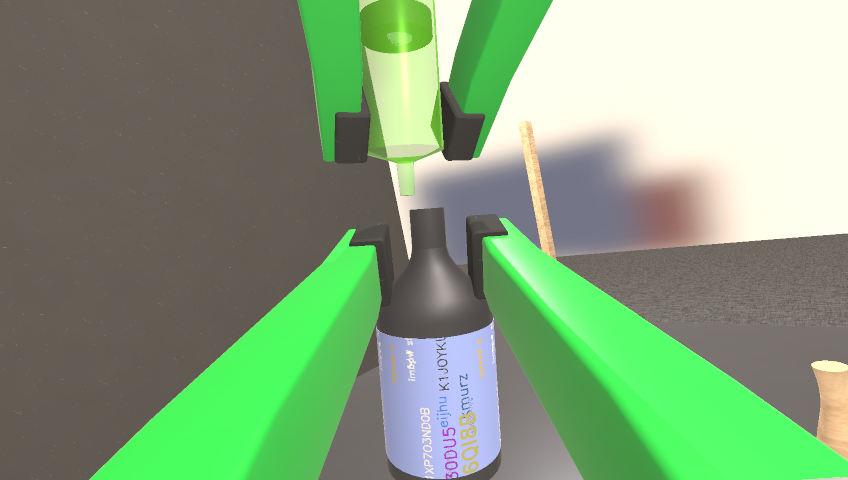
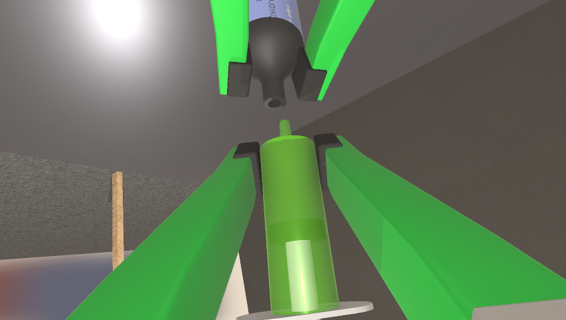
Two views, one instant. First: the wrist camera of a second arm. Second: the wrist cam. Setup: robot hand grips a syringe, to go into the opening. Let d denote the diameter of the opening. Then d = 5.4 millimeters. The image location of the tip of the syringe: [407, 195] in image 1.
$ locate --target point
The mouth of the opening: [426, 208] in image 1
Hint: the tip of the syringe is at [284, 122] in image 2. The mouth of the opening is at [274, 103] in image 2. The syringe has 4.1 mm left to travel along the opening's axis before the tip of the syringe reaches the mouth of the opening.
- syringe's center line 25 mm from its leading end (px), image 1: [401, 105]
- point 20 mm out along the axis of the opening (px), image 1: [421, 132]
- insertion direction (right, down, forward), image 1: [0.07, 0.99, 0.07]
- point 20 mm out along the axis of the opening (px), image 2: [279, 148]
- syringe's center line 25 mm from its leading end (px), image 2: [290, 177]
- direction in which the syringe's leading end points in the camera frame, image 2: [-0.09, -0.91, 0.39]
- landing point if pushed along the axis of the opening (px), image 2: [283, 114]
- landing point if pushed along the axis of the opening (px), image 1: [408, 210]

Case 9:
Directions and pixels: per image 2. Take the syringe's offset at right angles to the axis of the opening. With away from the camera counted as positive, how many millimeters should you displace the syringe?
-8.0 mm

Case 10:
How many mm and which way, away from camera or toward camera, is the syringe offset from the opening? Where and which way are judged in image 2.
8.0 mm away from the camera.
